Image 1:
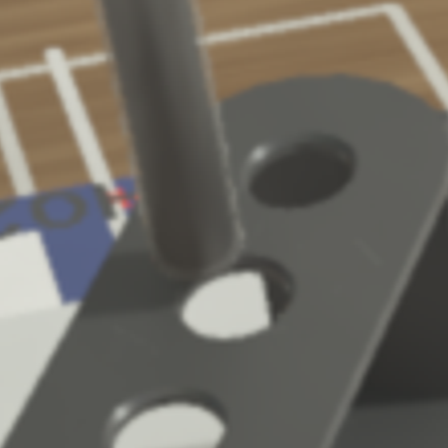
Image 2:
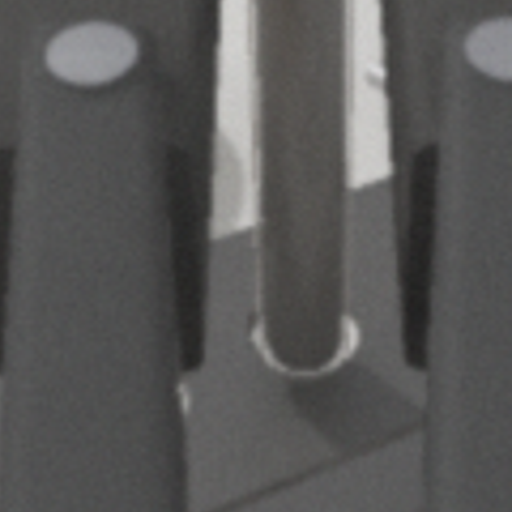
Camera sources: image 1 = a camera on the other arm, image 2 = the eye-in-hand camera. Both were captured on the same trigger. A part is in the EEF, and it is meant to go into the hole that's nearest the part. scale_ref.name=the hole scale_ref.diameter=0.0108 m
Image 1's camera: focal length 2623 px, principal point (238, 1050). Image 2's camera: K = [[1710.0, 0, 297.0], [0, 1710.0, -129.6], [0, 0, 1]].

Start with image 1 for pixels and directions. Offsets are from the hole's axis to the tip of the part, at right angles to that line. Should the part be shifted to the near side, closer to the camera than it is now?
Yes
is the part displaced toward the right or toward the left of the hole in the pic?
toward the left
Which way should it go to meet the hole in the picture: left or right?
Right
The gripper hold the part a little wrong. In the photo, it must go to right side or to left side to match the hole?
Right side
